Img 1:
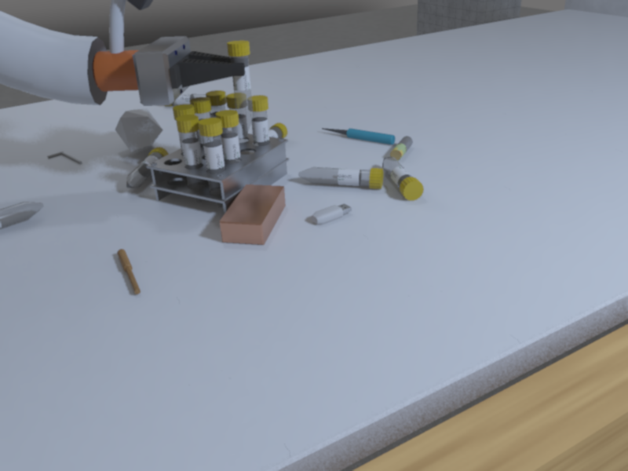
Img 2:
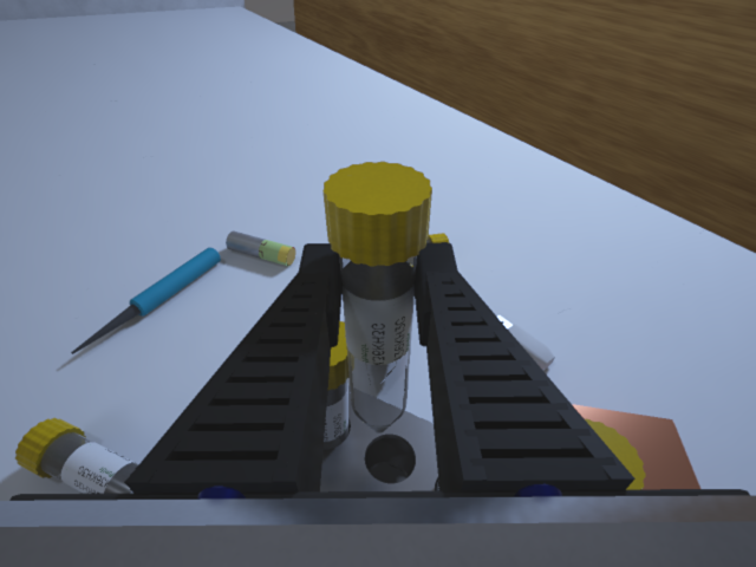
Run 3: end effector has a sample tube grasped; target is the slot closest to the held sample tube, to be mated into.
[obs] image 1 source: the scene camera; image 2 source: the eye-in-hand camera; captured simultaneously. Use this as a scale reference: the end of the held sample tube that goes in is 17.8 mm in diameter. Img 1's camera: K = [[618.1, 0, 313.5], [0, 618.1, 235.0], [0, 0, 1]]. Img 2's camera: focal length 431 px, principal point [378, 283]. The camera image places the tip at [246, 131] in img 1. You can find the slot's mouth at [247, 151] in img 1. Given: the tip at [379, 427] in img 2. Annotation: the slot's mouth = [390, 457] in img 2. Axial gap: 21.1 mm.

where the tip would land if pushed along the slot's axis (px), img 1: [248, 149]
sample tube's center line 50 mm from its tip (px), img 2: [378, 328]
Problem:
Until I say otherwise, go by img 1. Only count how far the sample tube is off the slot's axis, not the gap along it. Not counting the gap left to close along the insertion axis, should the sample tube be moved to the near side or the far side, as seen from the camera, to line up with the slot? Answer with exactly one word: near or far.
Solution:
near
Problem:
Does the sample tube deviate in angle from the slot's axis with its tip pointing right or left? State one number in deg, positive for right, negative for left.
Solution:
0
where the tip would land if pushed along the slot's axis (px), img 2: [377, 457]
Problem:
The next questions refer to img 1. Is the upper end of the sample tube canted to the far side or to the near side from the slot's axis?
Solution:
far side
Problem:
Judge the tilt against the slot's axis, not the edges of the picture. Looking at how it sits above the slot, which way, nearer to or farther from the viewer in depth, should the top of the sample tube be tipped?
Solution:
Toward the viewer
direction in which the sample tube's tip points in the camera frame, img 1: [0.04, 0.90, 0.44]
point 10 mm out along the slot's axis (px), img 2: [391, 444]
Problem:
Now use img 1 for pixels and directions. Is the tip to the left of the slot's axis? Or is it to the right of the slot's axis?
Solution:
right
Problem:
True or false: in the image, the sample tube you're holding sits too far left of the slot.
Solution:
False
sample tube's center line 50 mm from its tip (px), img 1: [241, 84]
